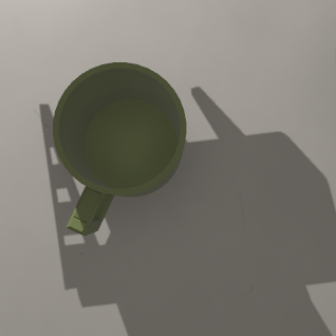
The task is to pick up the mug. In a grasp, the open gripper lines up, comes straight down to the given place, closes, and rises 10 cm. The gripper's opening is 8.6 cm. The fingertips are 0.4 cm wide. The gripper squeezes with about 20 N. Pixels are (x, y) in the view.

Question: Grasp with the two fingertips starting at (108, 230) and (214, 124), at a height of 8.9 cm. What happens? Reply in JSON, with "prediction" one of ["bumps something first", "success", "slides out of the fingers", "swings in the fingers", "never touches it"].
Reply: {"prediction": "slides out of the fingers"}
